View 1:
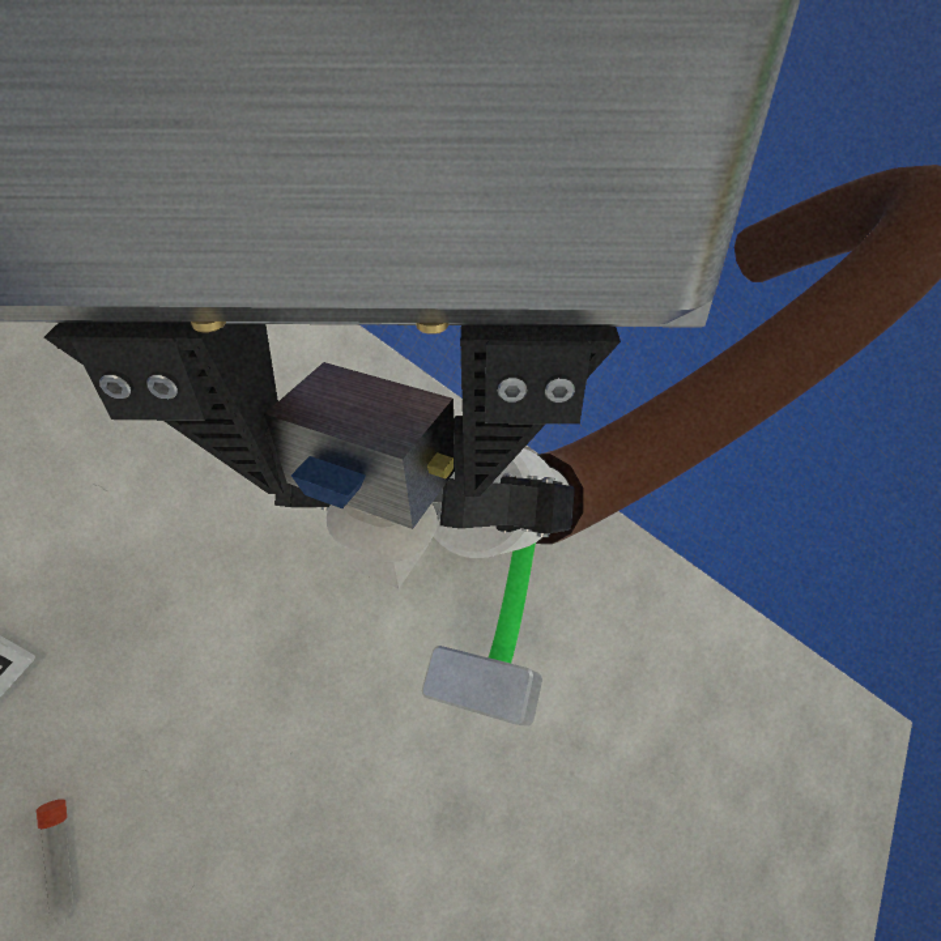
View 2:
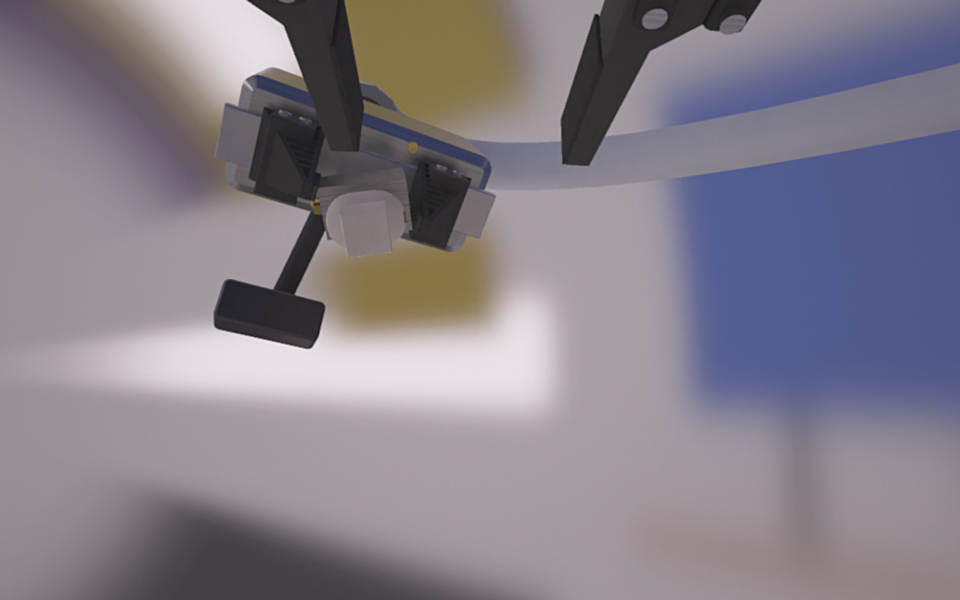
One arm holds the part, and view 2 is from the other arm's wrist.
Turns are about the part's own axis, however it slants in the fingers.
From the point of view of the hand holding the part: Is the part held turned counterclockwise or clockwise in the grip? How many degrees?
clockwise, 25 degrees
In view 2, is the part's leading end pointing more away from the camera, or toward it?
toward
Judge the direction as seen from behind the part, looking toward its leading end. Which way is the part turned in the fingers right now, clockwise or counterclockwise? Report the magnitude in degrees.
clockwise, 25 degrees
